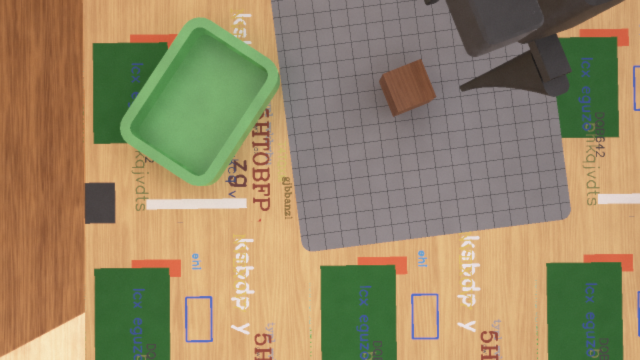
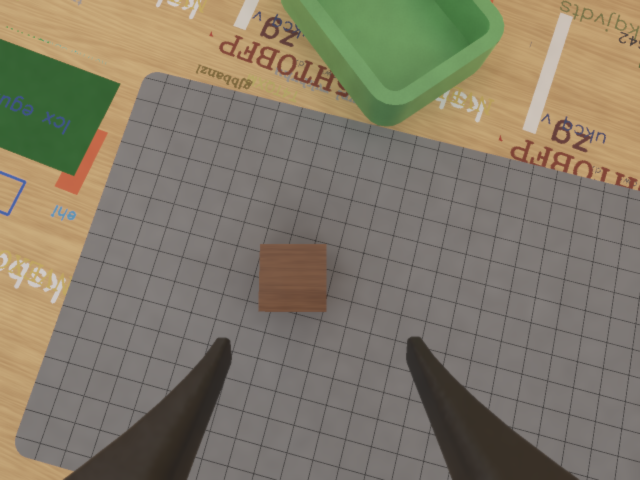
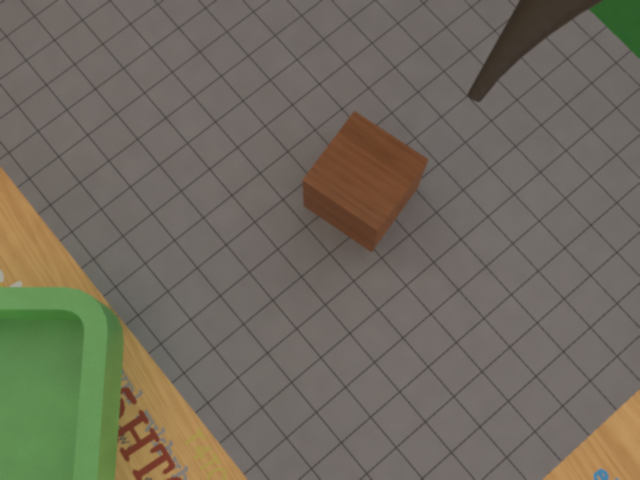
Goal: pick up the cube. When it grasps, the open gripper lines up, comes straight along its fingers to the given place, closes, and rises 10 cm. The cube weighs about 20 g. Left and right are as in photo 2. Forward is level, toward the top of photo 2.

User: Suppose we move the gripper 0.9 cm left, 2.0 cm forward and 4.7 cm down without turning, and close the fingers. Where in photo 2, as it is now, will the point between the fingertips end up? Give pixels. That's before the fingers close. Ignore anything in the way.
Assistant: (300, 290)

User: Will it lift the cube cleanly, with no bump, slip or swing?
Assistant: Yes
